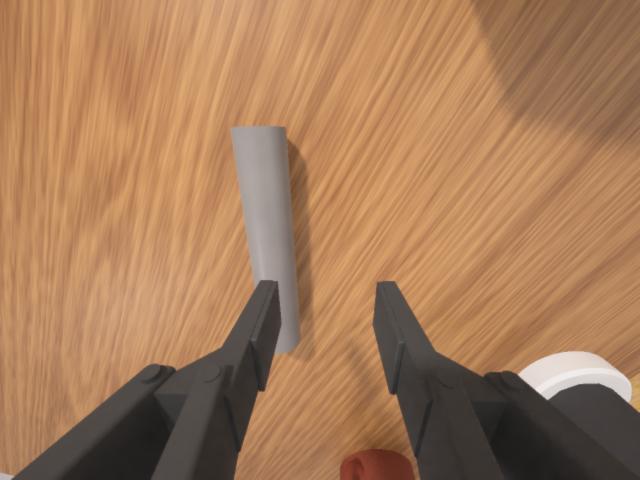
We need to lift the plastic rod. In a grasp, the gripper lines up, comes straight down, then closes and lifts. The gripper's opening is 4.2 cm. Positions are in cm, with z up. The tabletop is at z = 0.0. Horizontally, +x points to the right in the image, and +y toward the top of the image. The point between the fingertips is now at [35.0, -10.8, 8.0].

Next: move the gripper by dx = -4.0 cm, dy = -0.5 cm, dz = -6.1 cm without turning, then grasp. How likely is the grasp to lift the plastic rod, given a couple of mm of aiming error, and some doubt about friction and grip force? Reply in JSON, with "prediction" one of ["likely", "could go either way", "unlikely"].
{"prediction": "likely"}

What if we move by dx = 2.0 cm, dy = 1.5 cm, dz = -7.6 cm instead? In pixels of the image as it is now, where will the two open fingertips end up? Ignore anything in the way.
[325, 219] and [384, 219]

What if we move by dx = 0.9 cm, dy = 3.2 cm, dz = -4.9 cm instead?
[307, 205] and [379, 205]
